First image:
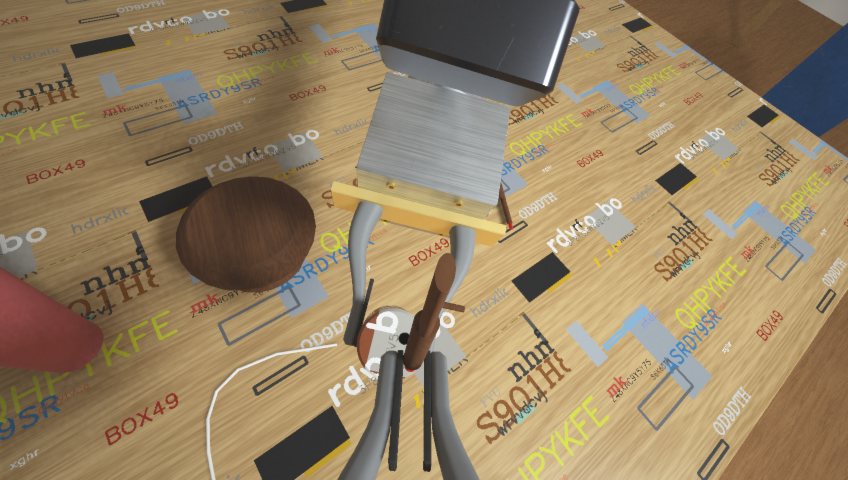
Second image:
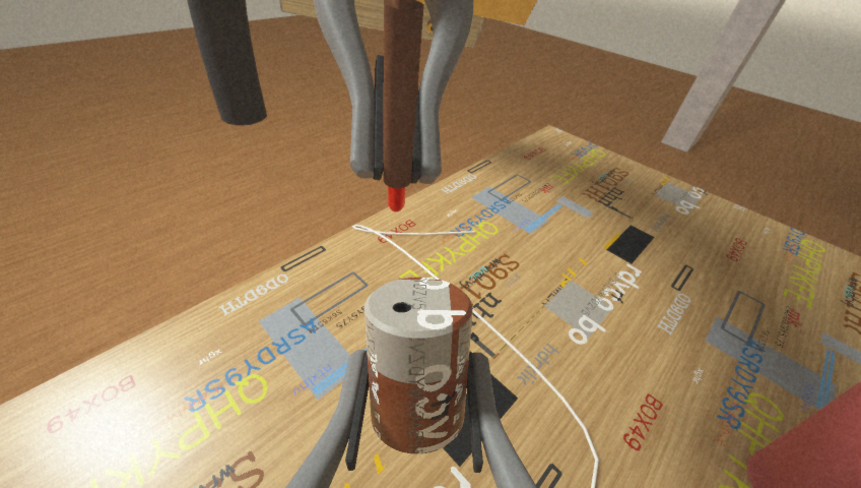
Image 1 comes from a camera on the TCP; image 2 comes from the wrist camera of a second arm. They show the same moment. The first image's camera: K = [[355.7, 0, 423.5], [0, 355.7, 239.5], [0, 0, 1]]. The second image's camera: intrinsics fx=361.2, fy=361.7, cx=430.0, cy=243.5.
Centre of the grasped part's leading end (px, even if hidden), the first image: [410, 366]
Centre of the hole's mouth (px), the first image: [404, 338]
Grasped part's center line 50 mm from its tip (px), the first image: [431, 310]
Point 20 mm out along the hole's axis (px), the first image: [408, 345]
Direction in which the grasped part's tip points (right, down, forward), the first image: [-0.12, 0.54, 0.83]
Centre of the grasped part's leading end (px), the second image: [396, 208]
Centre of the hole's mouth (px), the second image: [402, 307]
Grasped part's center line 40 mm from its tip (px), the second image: [403, 24]
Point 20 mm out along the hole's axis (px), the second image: [401, 234]
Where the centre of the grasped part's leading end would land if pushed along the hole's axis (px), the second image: [397, 295]
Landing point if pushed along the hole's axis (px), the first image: [405, 354]
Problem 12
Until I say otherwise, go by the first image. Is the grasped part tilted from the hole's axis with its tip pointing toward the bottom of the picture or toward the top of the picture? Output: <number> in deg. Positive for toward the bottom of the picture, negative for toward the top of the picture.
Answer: 24
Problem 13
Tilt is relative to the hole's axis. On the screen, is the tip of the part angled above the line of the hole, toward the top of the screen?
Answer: No
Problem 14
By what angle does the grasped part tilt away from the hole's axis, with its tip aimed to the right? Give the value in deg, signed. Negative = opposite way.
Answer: -1
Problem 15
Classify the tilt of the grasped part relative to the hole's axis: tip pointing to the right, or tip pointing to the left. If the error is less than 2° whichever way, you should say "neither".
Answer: neither
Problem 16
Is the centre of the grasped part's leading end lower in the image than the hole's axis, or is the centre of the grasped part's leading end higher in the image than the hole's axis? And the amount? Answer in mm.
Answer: Lower, 6.2 mm
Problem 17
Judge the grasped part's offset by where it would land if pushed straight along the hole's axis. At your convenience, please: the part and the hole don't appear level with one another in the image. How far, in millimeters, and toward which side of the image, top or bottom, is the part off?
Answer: Toward the bottom, 6.2 mm
